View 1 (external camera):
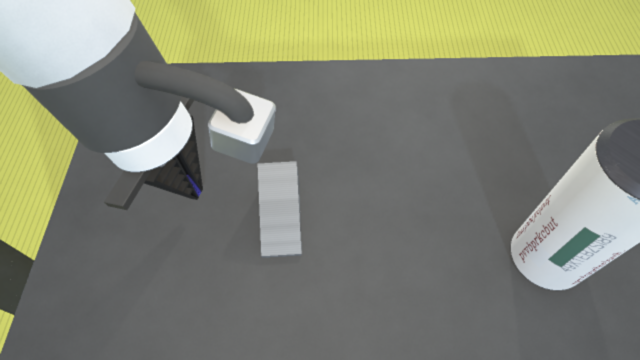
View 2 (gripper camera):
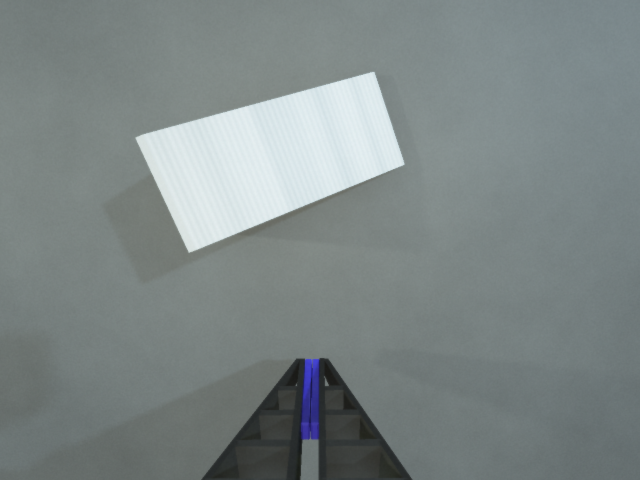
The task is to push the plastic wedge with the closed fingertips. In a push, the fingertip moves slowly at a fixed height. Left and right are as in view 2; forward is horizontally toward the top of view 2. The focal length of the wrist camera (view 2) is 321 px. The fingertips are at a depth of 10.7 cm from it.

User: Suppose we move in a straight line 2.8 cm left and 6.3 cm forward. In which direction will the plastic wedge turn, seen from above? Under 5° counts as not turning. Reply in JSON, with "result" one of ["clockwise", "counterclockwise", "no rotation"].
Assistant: {"result": "clockwise"}
